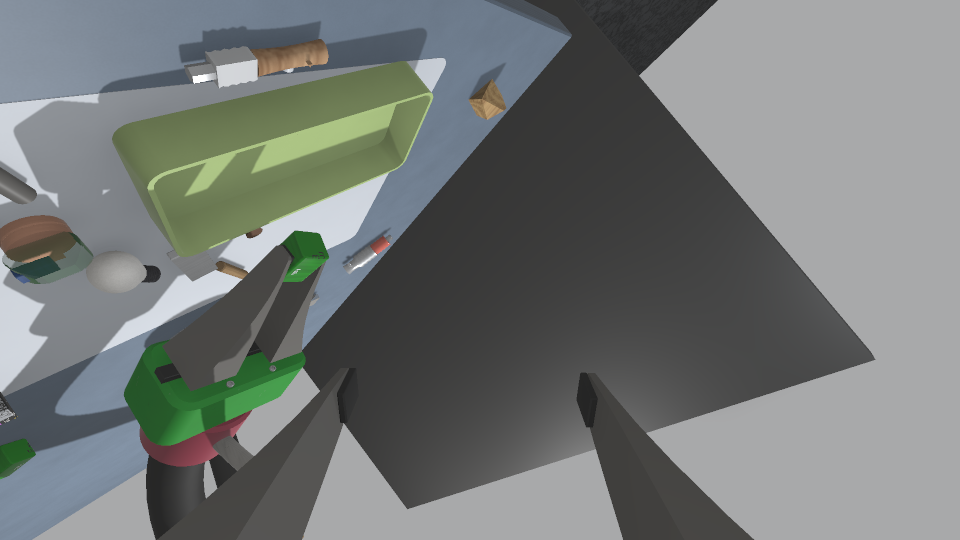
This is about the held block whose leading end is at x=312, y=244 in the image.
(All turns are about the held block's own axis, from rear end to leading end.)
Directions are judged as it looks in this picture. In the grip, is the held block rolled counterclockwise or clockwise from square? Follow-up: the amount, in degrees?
Clockwise, 8 degrees
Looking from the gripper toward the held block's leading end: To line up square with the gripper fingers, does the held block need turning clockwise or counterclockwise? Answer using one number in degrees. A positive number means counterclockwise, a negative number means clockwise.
-8
